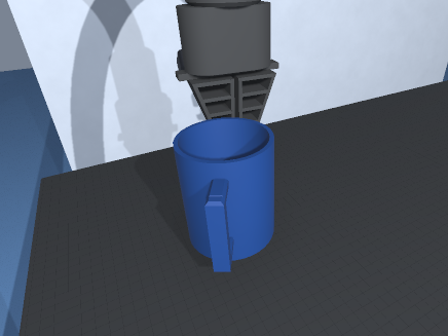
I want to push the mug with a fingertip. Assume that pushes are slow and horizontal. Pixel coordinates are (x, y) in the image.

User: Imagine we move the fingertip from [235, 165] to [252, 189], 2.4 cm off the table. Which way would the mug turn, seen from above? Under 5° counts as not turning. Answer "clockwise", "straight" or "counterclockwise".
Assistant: clockwise
